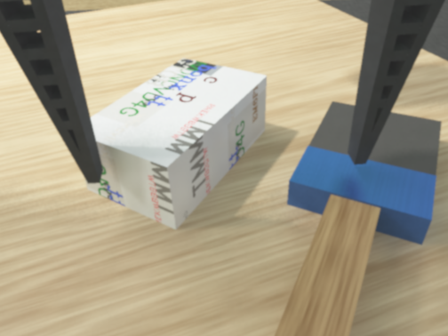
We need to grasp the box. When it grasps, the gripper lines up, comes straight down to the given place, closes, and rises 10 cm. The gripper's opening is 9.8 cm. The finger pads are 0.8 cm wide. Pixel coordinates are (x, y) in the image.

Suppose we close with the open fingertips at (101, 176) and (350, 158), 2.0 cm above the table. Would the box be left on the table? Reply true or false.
true
